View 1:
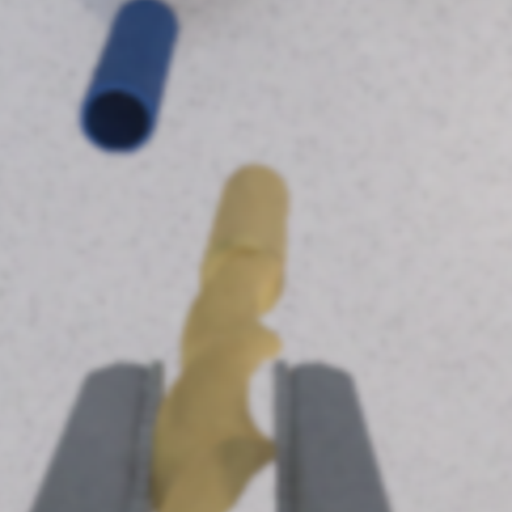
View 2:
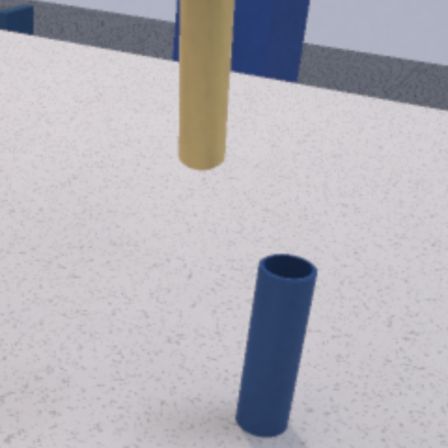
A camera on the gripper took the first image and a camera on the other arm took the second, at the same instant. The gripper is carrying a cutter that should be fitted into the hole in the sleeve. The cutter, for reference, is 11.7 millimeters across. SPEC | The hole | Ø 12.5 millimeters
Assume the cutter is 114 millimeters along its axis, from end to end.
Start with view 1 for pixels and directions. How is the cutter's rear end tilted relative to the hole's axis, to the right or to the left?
Left

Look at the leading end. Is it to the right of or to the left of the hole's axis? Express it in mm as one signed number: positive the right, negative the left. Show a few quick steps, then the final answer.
Leading end at [255, 196], hole at [117, 120]
Gap along the axis ≈ 22.7 mm
Pushed straight in, it lands at [258, 139]
Its miss has a component of 142.3 px to the right
Scale that way ≈ 5.35 px/mm
Offset = 142.3 / 5.35 = 26.6 mm
Final answer: 26.6

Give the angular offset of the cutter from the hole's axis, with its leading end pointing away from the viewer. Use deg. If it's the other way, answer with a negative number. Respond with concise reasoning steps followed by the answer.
If it were straight, the cutter would be seen about 27° from end-on
It's seen about 13° from end-on
Its rear end leans 27 - 13 = 14° toward the viewer, so its leading end points away from the viewer
Final answer: 14
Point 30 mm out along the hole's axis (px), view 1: [94, 194]
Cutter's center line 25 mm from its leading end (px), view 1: [249, 232]
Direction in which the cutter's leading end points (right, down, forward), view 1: [0.02, -0.07, 1.00]
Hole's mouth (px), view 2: [288, 266]
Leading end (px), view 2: [201, 159]
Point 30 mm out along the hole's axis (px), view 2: [307, 154]
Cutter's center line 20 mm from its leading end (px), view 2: [204, 89]
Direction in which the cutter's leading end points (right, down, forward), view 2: [0.05, 0.71, 0.71]
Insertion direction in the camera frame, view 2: [-0.04, 0.86, 0.51]
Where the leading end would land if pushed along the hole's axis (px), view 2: [193, 239]
